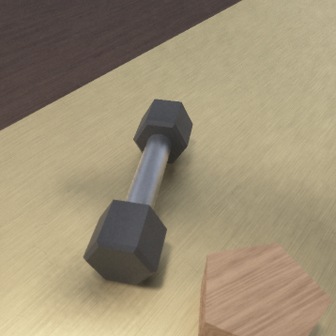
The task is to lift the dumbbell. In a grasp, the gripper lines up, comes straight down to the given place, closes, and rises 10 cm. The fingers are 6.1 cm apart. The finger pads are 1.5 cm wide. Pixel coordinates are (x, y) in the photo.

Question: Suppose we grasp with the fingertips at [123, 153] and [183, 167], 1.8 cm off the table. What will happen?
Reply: It swings in the fingers, since they grip too far from its center of mass.
